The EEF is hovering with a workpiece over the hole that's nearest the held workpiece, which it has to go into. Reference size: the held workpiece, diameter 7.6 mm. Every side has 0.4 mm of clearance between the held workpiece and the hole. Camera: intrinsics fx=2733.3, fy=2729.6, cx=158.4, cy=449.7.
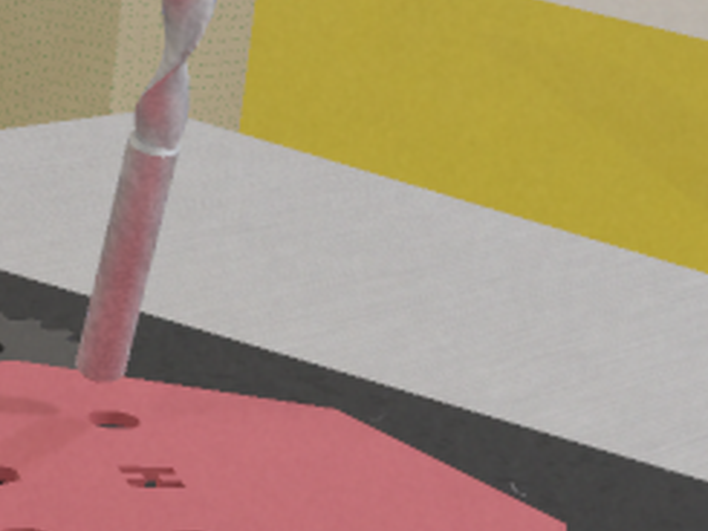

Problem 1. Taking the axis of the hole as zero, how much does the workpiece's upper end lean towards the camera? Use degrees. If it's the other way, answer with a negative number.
+18
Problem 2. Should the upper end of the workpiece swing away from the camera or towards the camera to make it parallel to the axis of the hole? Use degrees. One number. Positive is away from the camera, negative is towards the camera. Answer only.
+18
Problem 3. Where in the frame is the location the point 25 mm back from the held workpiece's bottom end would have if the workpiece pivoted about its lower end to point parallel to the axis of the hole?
[116, 211]
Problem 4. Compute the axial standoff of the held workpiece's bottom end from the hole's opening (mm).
7.0
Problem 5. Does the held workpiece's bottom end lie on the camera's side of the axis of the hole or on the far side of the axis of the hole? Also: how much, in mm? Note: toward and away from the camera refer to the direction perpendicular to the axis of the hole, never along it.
1.6 mm to the far side
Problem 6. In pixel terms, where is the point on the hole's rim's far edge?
[114, 411]
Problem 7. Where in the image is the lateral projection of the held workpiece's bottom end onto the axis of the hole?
[118, 376]
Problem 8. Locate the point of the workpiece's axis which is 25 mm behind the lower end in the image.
[131, 235]
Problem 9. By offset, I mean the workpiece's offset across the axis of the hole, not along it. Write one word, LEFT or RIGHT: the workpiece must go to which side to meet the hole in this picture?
RIGHT
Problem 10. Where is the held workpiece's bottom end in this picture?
[99, 370]
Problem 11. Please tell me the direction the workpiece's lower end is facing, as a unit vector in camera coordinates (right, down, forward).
[-0.20, 0.78, 0.60]
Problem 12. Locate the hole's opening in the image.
[113, 419]
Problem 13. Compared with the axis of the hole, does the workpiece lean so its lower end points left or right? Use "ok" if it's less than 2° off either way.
Left
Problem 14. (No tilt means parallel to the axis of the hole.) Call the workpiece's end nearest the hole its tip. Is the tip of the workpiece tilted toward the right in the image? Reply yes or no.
no
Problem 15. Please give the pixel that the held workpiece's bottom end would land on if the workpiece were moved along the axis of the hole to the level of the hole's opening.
[94, 414]
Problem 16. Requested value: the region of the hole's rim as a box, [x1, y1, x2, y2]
[85, 410, 140, 429]
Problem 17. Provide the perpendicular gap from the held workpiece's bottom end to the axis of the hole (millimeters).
3.3
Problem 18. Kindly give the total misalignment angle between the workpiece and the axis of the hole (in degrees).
19
